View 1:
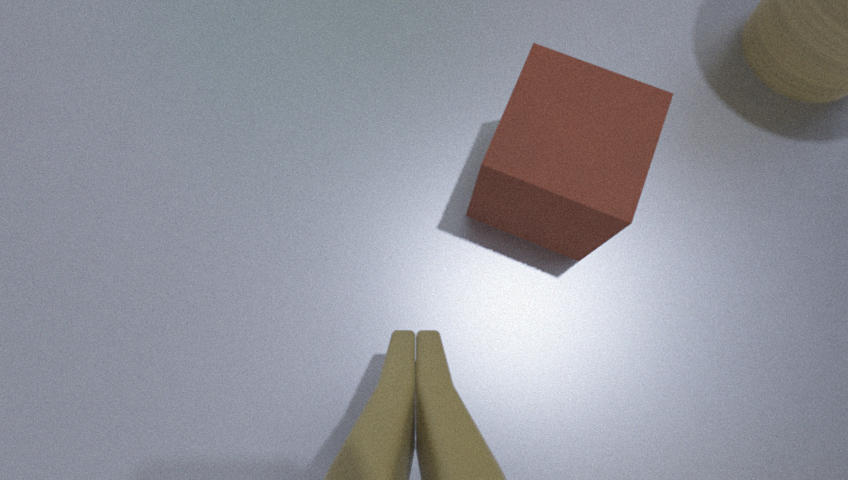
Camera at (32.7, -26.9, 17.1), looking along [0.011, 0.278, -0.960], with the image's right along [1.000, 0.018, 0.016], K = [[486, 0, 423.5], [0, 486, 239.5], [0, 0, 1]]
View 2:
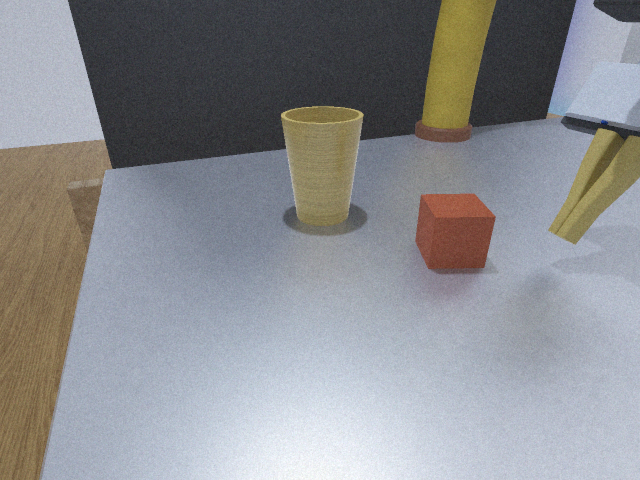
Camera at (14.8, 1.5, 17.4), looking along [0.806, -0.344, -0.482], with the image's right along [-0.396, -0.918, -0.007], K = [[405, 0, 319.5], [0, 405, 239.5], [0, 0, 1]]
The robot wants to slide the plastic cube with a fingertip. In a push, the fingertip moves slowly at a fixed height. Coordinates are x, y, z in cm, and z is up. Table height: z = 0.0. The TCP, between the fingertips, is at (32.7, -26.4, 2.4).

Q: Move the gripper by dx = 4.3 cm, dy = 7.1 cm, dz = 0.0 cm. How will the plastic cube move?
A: It slides, and turns clockwise by about 20° (seen from above).

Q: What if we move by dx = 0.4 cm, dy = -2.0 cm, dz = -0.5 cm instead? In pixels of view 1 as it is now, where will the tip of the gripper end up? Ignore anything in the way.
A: (428, 435)

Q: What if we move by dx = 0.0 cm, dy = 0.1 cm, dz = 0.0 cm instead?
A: (415, 359)

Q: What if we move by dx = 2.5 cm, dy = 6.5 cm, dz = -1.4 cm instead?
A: (490, 180)
